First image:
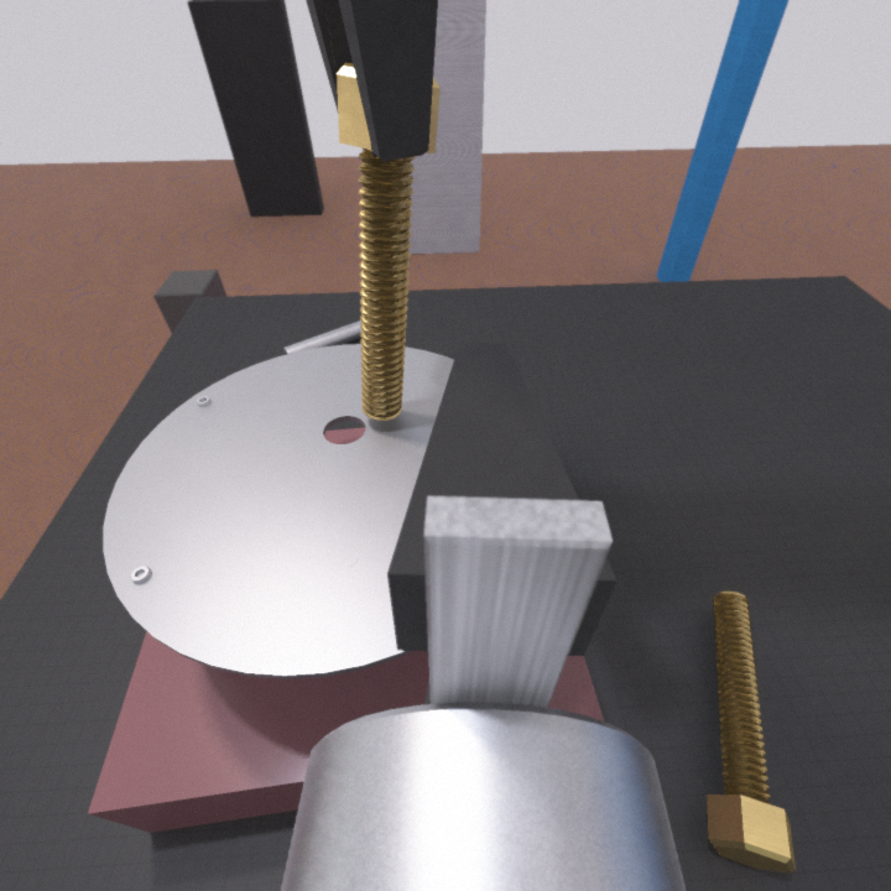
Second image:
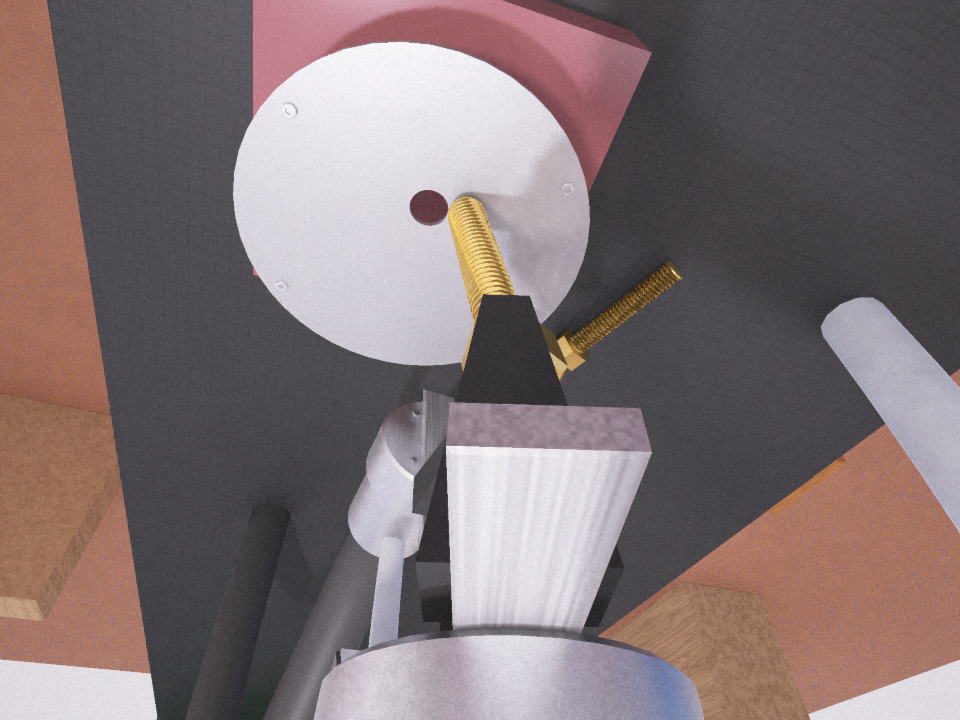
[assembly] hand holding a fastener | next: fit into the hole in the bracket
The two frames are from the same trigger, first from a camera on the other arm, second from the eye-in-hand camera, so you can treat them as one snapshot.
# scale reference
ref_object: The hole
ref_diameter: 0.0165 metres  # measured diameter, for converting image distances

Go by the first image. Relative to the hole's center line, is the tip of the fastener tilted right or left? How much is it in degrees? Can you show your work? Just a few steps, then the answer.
Tip at [381, 409]
50 mm back along its center line: [384, 284]
If it were straight, that would be at [363, 289]
The difference has a component of 21.9 px right
At about 3.11 px/mm, that's 21.9 / 3.11 = 7.0 mm
Its rear end leans asin(7.0 / 50) = 8° that way, so its tip points left
Answer: 8 degrees left
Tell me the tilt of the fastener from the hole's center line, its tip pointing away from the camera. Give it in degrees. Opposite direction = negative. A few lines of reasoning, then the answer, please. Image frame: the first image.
If it were straight, the fastener would be seen about 50° from end-on
It's seen about 54° from end-on
Its rear end leans 54 - 50 = 4° away from the camera, so its tip points toward the camera
Answer: -4
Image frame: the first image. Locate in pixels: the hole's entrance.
[344, 429]
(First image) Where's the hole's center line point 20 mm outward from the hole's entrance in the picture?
[335, 389]
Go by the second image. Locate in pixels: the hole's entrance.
[428, 208]
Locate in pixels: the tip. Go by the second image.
[466, 214]
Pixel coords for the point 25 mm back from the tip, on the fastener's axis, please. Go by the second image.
[475, 242]
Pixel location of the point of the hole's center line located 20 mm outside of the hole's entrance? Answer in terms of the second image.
[425, 231]
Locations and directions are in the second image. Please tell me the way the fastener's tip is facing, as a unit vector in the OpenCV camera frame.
[-0.16, -0.65, 0.74]
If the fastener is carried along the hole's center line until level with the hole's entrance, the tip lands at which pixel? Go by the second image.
[466, 208]
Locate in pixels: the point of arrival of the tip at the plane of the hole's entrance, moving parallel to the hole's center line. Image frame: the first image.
[383, 419]
